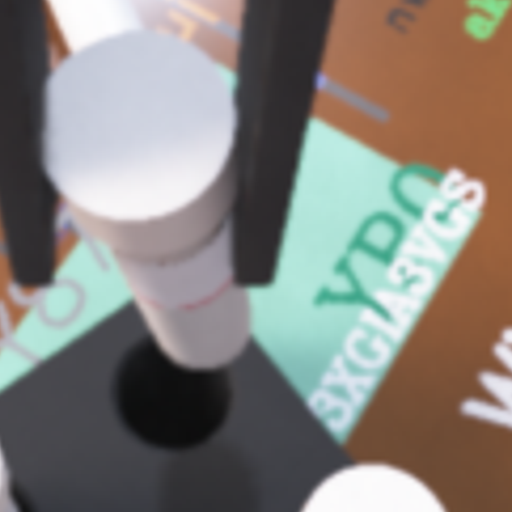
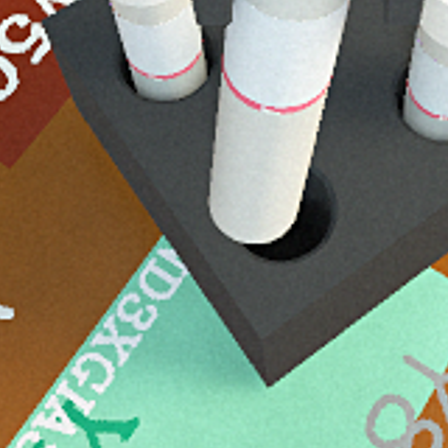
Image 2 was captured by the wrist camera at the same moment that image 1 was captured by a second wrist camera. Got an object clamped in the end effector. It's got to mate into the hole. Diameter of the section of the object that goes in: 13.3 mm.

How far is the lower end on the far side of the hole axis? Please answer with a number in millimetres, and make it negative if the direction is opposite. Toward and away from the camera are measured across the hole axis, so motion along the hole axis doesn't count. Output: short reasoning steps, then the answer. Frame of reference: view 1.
View 1: lower end at [204, 321], hole at [174, 391]
View 2: lower end at [253, 204], hole at [280, 208]
Let g be the gap along the axis, d the offset away from view 1's camera, and s the offset to the right in view 1
s ≈ 3.2 mm
In view 1 it looks 9.7 mm out along the axis: 0.26 g + 0.96 d - 0.03 s = 9.7
In view 2 it looks 0.8 mm out along the axis: 0.33 g - 0.93 d + 0.16 s = 0.8
Solving: g = 16.8 mm, d = 5.7 mm
Answer: 5.7
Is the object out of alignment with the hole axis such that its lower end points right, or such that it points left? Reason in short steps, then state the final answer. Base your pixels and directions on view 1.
Lower end at [204, 321]
50 mm back along its center line: [168, 219]
If it were straight, that would be at [223, 166]
The difference has a component of 49.4 px left
At about 10.01 px/mm, that's 49.4 / 10.01 = 4.9 mm
Its tail end leans asin(4.9 / 50) = 6° that way, so its lower end points right
Answer: Right
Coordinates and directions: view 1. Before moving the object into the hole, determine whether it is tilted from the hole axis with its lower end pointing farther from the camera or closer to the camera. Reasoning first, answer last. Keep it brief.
Lower end at [204, 321]
50 mm back along its center line: [168, 219]
If it were straight, that would be at [223, 166]
The difference has a component of 55.4 px closer to the camera
At about 9.16 px/mm, that's 55.4 / 9.16 = 6.0 mm
Its tail end leans asin(6.0 / 50) = 7° that way, so its lower end points farther from the camera
Answer: Farther
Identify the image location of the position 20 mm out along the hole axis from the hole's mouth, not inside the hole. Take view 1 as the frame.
[177, 351]
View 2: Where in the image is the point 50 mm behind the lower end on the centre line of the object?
[286, 12]
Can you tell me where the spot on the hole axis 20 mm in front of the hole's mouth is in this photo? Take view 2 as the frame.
[278, 163]
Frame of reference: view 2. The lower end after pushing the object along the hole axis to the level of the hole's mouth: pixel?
[257, 239]
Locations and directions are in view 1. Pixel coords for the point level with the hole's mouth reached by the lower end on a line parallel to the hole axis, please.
[199, 357]
